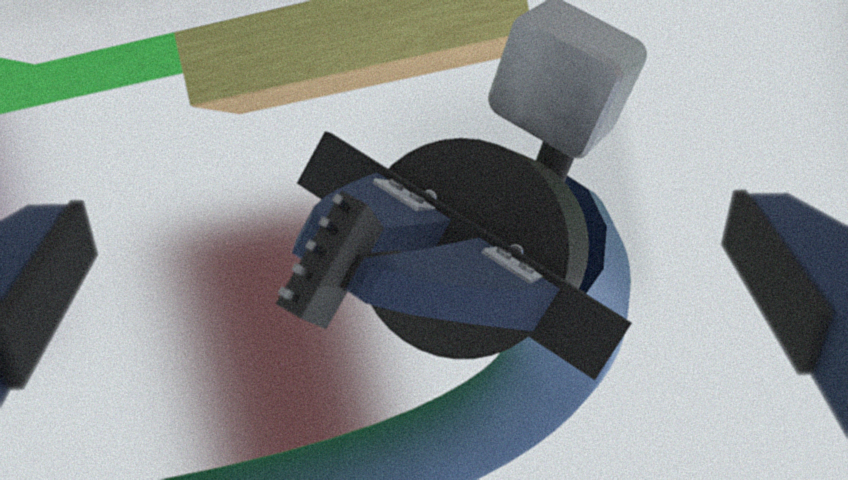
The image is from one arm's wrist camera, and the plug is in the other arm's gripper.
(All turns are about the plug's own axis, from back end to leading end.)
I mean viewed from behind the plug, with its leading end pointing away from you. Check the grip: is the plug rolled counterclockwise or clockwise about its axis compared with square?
Clockwise

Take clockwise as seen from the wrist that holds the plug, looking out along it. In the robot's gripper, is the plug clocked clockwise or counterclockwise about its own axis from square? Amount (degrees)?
Clockwise, 5.2°

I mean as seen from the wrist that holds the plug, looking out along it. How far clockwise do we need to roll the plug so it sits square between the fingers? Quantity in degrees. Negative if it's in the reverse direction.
-5.2
